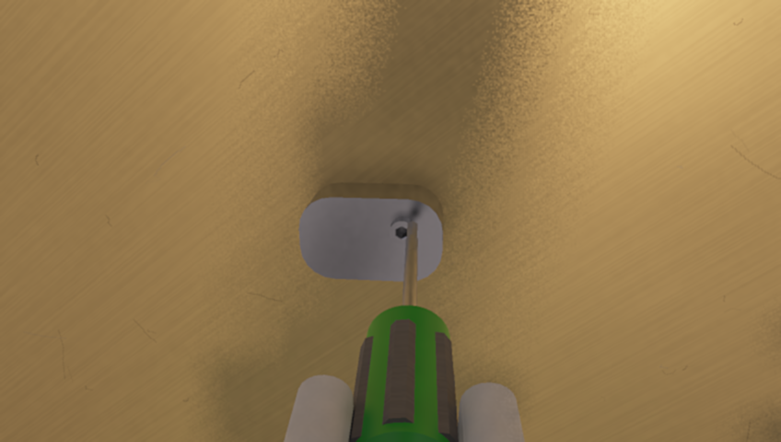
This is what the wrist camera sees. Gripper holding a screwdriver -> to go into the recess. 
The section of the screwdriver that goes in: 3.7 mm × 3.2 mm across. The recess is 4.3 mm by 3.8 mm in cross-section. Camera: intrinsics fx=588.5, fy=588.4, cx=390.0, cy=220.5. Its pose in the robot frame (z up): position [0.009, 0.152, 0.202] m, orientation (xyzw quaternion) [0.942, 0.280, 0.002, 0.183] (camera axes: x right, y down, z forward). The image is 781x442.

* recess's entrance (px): (401, 232)
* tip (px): (412, 225)
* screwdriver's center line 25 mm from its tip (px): (411, 263)
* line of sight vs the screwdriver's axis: 26 deg
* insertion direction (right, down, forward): [0.10, -0.35, 0.93]
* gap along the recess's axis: 1.6 mm
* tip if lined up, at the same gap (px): (401, 234)
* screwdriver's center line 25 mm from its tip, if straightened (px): (406, 256)
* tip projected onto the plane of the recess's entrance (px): (412, 223)
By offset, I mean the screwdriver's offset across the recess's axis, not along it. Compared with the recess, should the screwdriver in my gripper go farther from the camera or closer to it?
It should go farther from the camera.
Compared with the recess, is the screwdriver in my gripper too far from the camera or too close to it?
It's too close to the camera.
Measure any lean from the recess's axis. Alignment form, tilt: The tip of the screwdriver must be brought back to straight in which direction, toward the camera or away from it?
The tip must be brought back 5° away from the camera.
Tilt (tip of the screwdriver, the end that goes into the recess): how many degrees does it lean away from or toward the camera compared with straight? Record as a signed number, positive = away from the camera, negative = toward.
-5°
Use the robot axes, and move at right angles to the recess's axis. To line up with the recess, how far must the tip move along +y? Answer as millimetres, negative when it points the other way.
-4.7
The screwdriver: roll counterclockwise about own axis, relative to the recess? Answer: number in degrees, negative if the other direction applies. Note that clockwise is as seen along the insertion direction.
-2
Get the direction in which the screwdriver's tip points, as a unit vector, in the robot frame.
[-0.09, 0.05, -0.99]
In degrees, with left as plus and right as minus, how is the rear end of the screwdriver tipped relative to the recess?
-4°
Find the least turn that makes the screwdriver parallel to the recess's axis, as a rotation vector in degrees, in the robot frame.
[-3, -5, 0]
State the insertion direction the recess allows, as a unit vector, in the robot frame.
[0.00, 0.00, -1.00]
